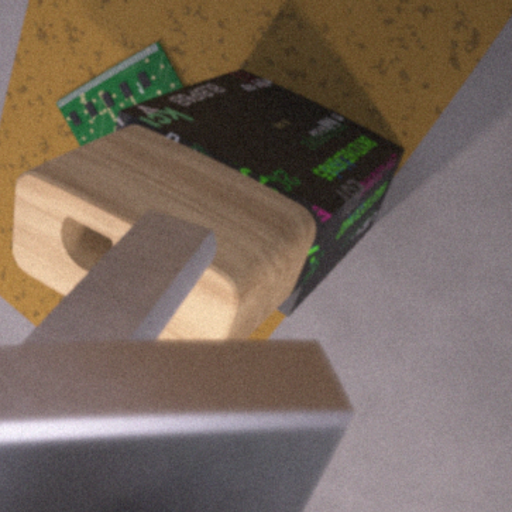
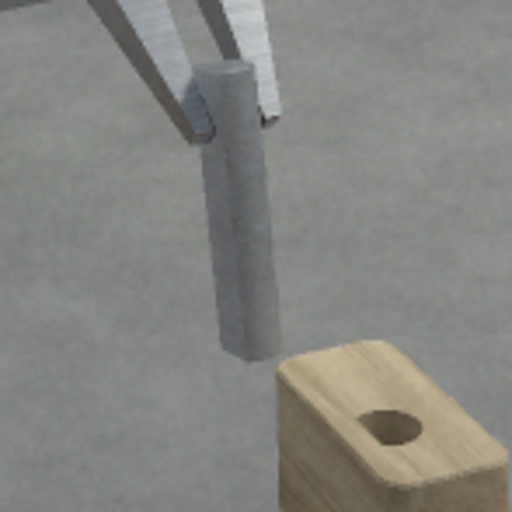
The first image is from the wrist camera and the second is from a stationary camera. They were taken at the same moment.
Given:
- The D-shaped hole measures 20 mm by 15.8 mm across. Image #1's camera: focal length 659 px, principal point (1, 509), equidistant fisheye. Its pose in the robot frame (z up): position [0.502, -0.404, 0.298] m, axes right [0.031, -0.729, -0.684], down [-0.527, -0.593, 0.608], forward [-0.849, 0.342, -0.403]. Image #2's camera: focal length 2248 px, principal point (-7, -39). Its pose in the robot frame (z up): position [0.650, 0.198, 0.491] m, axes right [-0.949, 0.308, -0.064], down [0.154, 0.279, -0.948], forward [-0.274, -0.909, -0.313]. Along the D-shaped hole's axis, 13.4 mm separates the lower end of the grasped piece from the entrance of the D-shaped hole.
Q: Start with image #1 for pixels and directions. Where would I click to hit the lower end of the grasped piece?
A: (177, 238)

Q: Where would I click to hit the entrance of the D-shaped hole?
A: (86, 243)

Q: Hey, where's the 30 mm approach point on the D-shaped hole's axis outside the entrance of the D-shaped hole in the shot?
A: (19, 285)

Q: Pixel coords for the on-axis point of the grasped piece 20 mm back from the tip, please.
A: (145, 278)

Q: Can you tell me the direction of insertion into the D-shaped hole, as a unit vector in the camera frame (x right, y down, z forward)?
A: [0.68, -0.61, 0.40]

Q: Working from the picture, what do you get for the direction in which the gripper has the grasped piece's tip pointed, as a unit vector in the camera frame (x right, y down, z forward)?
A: [0.54, -0.71, 0.46]

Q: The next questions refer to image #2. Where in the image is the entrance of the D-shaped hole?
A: (387, 427)

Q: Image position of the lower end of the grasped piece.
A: (250, 351)

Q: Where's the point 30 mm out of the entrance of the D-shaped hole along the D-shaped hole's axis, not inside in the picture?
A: (386, 332)

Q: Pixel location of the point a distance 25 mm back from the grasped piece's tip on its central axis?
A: (242, 268)

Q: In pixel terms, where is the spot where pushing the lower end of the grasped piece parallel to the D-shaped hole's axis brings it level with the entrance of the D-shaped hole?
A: (251, 392)

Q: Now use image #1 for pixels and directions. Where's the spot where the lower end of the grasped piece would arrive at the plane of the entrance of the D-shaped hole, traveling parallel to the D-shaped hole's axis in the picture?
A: (205, 220)

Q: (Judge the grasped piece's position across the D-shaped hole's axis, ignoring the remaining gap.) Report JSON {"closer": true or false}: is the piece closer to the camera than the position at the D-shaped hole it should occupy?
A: {"closer": true}

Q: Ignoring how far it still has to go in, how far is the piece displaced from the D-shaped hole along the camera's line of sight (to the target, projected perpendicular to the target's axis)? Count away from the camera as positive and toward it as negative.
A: -41.7 mm

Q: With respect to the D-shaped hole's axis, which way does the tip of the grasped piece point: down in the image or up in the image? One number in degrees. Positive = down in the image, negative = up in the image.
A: -9

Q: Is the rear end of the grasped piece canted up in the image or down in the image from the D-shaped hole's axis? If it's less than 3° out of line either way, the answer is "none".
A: Down

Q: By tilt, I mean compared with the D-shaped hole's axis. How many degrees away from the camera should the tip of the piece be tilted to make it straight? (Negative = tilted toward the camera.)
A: -6°

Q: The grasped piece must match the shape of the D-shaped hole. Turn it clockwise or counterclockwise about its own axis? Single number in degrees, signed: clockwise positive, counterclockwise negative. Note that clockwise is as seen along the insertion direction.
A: 5
